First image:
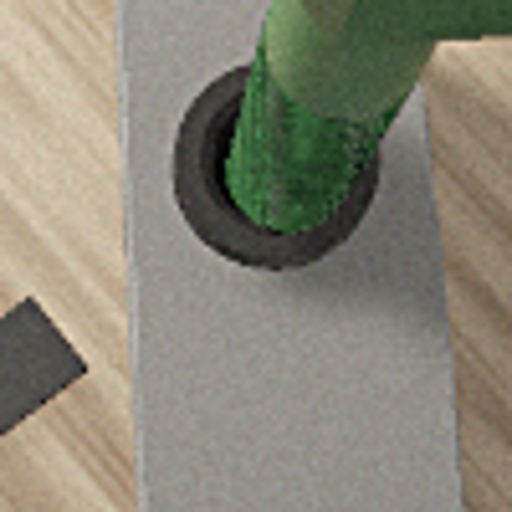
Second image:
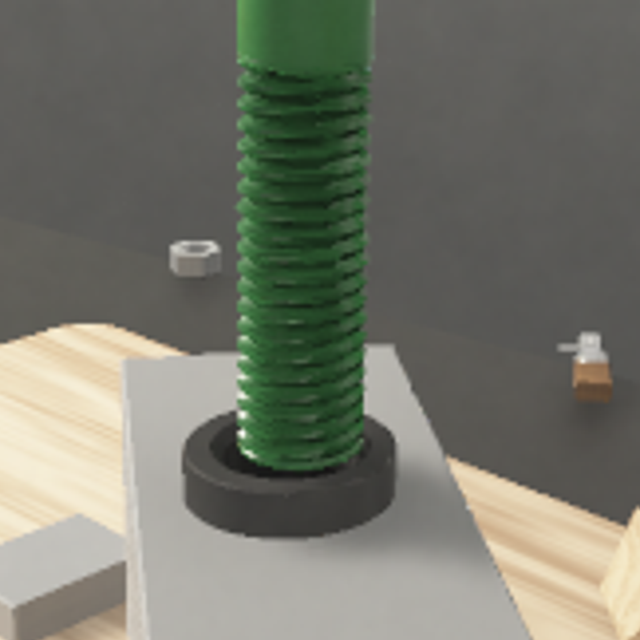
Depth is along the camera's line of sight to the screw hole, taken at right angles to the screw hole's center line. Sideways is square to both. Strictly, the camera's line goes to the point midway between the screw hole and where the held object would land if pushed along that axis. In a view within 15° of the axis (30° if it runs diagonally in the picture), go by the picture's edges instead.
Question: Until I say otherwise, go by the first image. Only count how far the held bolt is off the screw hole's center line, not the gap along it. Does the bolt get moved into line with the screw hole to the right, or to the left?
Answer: left

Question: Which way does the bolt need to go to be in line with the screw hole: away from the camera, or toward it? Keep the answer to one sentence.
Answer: It needs to go away from the camera.

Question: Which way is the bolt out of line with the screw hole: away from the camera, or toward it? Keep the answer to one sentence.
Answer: It is out of line toward the camera.
